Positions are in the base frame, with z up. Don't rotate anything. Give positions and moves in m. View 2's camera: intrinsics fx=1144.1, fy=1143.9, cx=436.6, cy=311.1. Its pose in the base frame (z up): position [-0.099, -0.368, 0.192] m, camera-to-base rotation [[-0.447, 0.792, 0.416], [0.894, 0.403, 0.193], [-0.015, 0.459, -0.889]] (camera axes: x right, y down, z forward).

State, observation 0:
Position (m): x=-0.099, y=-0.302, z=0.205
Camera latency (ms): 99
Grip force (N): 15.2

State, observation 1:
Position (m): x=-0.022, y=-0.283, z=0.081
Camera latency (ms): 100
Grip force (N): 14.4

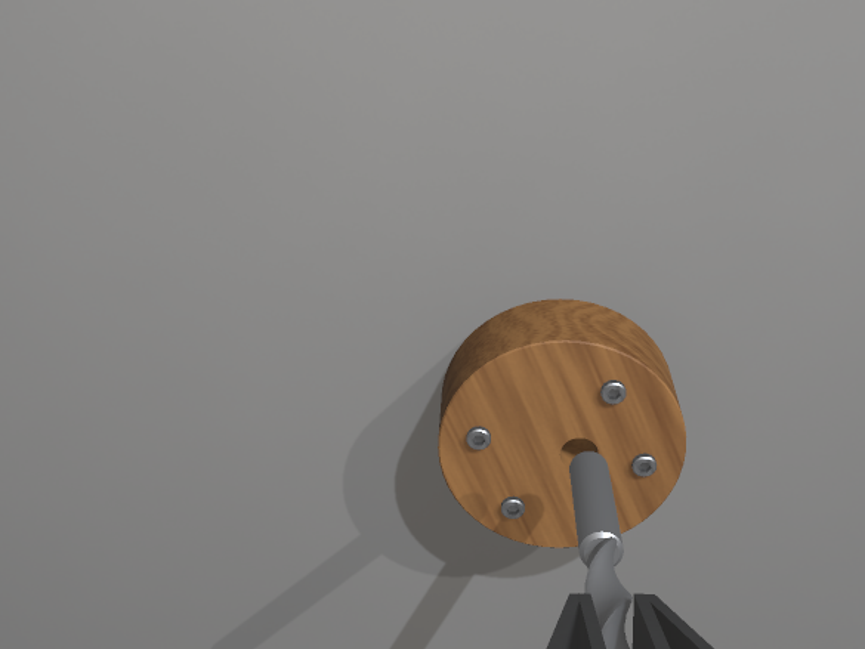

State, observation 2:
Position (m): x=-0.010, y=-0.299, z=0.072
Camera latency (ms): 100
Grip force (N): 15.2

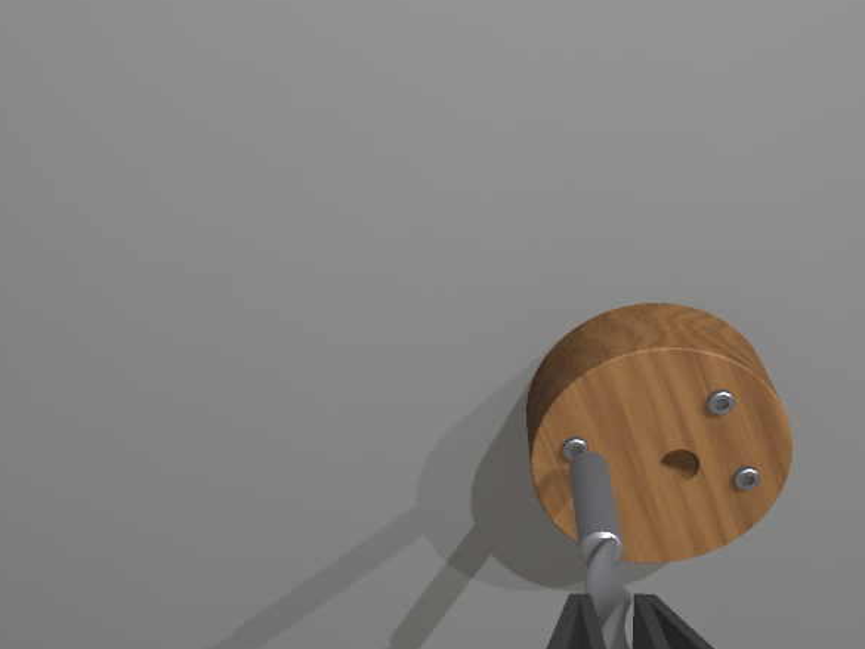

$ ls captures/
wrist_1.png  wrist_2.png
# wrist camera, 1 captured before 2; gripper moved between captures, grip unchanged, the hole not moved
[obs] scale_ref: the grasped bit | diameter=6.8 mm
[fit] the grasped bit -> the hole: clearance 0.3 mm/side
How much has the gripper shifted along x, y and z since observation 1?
x=0.012, y=-0.016, z=-0.009
